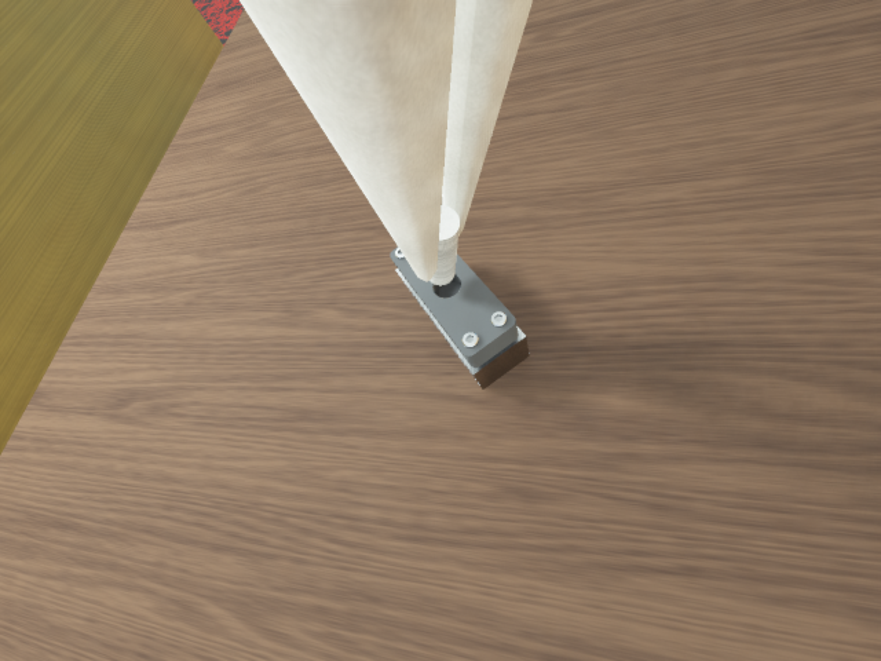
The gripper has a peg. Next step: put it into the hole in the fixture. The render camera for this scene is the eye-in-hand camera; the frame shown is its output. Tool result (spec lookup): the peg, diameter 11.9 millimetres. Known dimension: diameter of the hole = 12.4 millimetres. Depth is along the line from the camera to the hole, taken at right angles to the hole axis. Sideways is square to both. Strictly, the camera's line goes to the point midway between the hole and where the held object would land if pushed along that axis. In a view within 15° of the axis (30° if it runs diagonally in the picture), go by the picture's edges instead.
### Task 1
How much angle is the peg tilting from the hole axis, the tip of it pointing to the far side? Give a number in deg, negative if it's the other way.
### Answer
16

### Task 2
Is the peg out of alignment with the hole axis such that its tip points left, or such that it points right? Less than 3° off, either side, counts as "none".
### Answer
left

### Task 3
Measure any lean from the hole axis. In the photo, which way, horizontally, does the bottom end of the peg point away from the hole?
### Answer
Left
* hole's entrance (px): (447, 284)
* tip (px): (440, 271)
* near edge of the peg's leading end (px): (445, 284)
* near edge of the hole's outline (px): (452, 295)
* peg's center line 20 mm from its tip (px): (440, 249)
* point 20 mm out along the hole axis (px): (433, 258)
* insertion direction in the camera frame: [0.27, 0.41, 0.87]
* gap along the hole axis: 10.8 mm
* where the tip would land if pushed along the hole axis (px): (447, 285)
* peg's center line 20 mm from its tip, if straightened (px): (425, 241)
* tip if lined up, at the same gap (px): (440, 271)
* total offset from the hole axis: 0.2 mm
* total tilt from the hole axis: 19°
